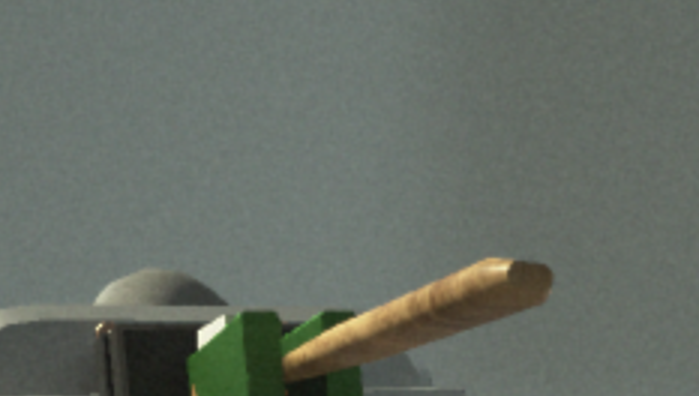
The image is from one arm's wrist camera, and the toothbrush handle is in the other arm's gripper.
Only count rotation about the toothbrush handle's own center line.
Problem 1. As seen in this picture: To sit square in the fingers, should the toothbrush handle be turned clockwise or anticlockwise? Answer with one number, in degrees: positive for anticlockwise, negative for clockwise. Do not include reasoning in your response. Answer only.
5
